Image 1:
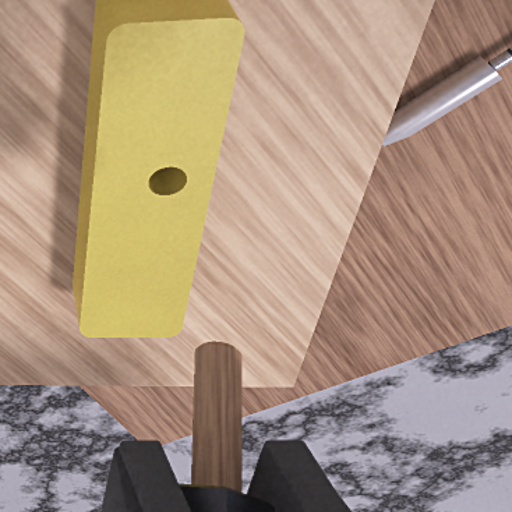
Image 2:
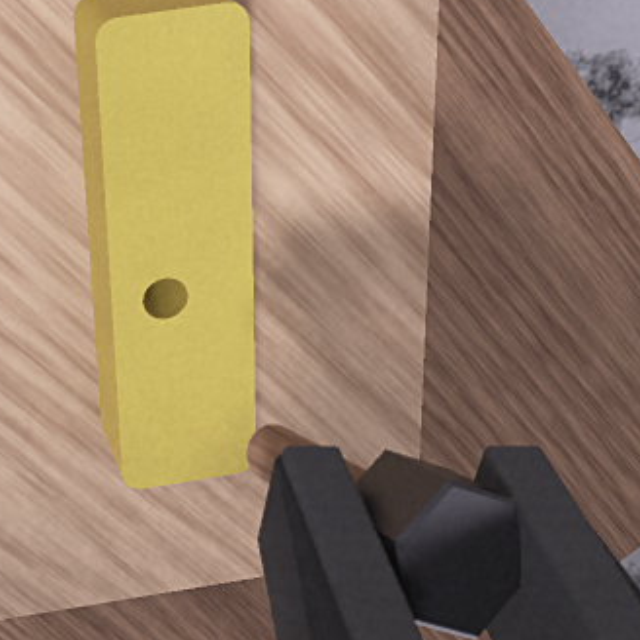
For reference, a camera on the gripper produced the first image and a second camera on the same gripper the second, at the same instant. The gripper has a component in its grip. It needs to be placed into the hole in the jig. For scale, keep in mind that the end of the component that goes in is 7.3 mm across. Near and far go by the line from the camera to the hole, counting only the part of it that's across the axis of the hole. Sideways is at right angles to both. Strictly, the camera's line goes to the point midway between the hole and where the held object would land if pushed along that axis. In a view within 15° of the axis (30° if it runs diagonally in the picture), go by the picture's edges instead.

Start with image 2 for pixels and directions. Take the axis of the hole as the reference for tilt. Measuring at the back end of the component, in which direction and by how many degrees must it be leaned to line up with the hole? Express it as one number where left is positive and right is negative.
+17.8°
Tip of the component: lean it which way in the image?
Right
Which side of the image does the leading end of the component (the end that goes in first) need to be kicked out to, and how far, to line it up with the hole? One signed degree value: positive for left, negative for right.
-17.8°
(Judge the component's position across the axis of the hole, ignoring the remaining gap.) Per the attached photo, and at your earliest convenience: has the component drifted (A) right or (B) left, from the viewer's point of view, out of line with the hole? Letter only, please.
A
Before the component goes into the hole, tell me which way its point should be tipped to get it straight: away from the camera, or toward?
Toward
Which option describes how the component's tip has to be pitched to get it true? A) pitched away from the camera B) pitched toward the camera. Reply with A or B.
B
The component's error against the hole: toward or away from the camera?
Toward
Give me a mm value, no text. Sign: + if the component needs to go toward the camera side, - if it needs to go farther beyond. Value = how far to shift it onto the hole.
-2
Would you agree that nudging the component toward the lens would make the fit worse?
Yes
